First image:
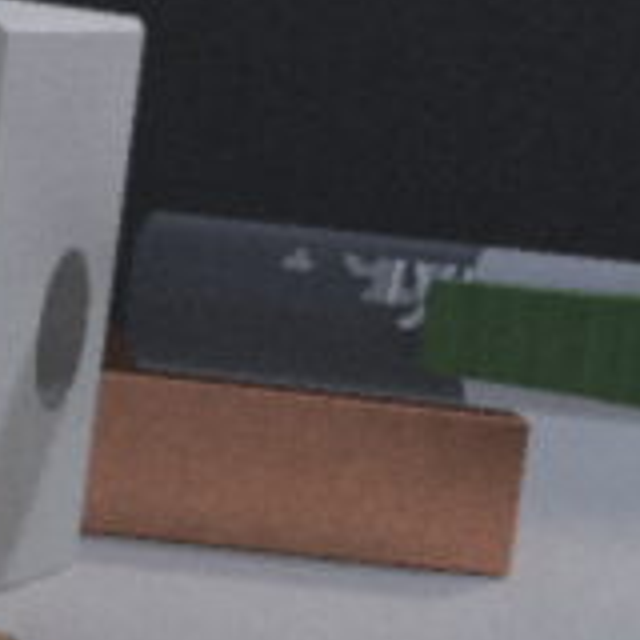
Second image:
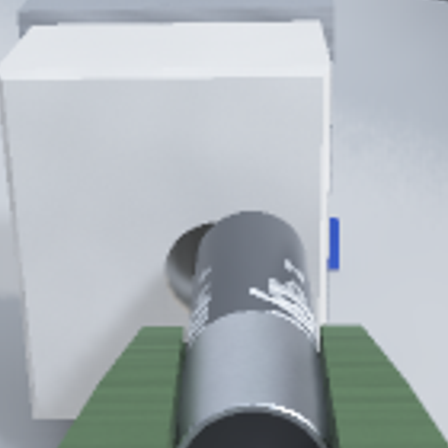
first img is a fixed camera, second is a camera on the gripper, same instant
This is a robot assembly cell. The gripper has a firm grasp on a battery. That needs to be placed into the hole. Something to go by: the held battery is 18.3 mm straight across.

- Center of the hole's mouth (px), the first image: x=62, y=330
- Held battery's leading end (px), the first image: x=146, y=289
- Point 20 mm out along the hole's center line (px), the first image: x=227, y=356
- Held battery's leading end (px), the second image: x=251, y=262
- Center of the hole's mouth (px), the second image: x=219, y=273
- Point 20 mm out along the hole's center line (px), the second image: x=216, y=326
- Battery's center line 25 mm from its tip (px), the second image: x=251, y=325
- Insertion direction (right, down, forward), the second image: [0.02, -0.43, 0.90]
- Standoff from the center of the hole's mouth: 8 mm
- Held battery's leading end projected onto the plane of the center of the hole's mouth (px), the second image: x=251, y=243
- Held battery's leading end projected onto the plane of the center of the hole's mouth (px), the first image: x=83, y=279
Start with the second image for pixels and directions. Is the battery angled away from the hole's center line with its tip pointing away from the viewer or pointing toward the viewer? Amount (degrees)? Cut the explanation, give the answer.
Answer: 3° away
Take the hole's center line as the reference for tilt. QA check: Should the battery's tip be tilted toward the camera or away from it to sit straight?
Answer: The tip should be tilted 3° toward the camera.
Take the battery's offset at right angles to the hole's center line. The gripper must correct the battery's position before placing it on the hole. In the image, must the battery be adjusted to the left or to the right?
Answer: To the left
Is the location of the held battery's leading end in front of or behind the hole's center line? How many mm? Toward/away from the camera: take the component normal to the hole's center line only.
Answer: 6 mm in front
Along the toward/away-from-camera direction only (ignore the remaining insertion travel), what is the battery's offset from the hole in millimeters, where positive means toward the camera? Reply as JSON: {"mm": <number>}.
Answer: {"mm": 6}
